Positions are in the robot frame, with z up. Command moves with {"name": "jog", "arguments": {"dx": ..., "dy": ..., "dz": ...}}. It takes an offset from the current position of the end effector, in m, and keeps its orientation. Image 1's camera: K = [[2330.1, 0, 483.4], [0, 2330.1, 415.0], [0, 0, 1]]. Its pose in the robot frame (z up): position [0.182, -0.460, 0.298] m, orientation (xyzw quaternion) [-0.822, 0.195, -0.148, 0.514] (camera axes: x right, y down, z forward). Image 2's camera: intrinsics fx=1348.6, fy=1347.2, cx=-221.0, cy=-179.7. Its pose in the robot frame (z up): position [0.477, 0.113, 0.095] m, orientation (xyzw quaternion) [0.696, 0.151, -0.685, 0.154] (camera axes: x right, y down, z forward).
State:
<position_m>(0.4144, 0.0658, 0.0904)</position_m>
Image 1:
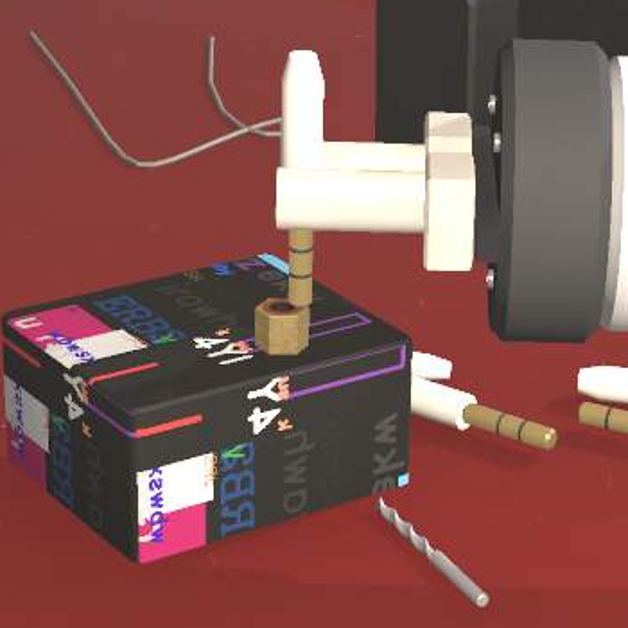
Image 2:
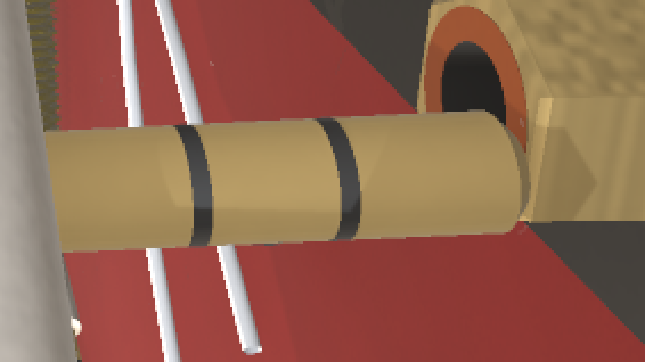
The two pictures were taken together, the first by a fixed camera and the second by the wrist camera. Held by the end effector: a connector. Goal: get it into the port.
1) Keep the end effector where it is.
{"name": "jog", "arguments": {"dx": 0.0000, "dy": 0.0000, "dz": 0.0000}}
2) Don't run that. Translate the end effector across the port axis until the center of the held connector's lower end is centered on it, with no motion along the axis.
{"name": "jog", "arguments": {"dx": -0.0050, "dy": 0.0007, "dz": 0.0000}}
